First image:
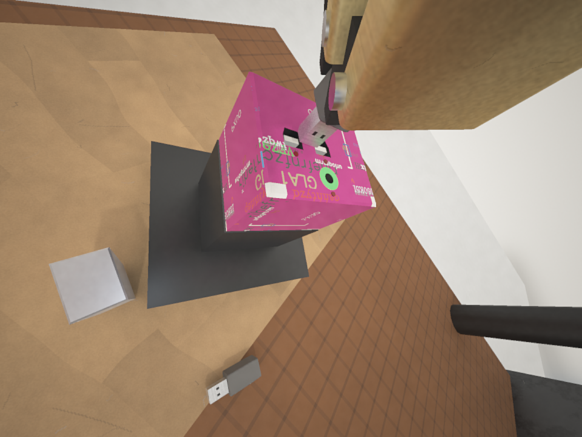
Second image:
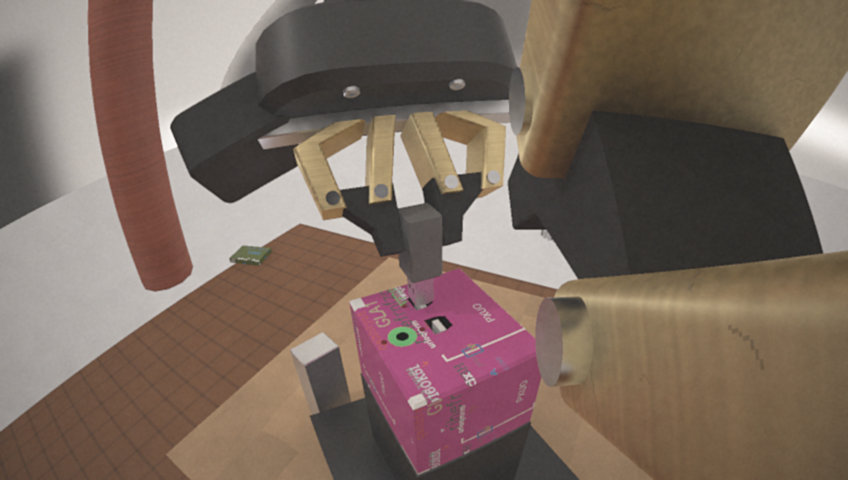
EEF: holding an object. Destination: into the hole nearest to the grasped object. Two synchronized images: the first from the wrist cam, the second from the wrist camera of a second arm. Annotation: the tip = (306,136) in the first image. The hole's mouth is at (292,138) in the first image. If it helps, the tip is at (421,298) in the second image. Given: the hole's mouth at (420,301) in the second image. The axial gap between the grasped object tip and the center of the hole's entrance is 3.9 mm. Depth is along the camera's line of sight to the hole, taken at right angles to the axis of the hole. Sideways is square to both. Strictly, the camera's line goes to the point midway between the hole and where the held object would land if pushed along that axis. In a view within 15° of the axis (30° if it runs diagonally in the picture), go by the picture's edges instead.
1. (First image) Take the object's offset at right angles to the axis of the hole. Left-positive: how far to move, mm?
3.2 mm

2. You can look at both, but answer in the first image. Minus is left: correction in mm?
-3.2 mm

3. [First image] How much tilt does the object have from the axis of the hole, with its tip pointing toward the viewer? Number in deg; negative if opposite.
0
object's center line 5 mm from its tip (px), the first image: (315,127)
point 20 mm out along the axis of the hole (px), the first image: (331,95)
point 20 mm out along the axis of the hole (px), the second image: (418,255)
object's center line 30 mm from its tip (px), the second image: (418,224)
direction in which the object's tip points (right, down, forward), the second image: [0.02, 0.88, 0.48]
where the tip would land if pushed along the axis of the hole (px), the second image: (421,306)
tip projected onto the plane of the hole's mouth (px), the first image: (300,143)

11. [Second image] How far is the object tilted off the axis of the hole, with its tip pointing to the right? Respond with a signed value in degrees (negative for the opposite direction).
0
